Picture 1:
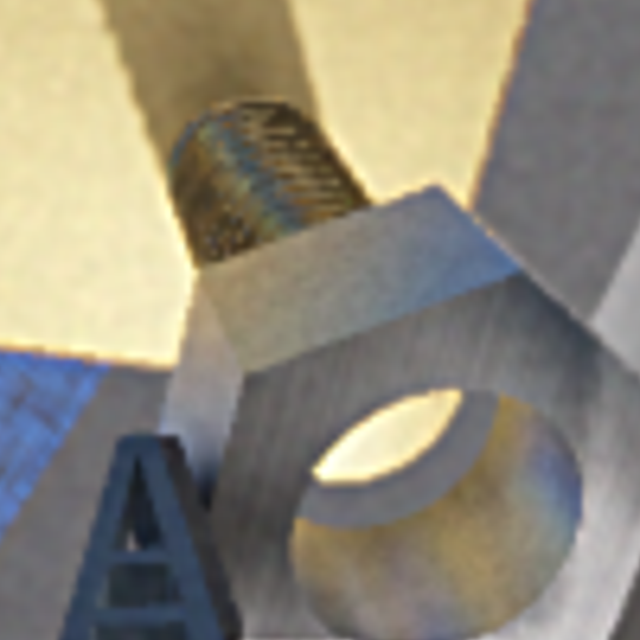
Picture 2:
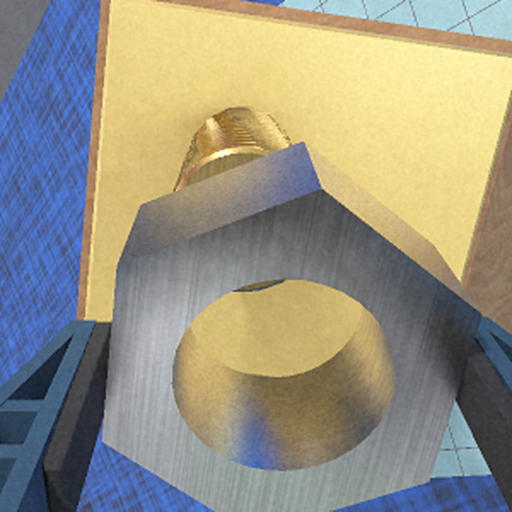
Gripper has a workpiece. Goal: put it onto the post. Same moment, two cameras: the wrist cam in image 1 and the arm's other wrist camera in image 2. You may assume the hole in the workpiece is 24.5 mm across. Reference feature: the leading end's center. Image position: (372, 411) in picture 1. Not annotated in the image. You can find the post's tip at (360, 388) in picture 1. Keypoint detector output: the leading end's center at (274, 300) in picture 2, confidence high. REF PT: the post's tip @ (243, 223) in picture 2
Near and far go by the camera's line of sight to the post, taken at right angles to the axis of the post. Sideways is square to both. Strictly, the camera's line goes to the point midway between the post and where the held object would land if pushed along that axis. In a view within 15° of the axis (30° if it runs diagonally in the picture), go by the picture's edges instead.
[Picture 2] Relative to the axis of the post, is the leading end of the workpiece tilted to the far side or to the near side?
Near side

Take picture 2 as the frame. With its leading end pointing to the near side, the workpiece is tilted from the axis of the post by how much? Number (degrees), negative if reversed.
+4.4

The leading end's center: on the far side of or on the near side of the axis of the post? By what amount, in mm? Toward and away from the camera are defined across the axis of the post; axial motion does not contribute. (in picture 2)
7 mm to the far side

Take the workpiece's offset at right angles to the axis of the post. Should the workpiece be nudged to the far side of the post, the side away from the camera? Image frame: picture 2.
No
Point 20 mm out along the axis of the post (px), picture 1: (416, 501)
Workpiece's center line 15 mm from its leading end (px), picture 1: (421, 495)
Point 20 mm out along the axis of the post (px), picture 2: (245, 264)
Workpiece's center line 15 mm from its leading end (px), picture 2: (280, 356)
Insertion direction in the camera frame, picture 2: [0.02, -0.33, 0.94]
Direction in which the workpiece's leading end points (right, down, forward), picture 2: [0.02, -0.40, 0.92]
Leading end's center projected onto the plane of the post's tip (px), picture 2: (269, 264)
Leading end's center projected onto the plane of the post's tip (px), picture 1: (331, 330)
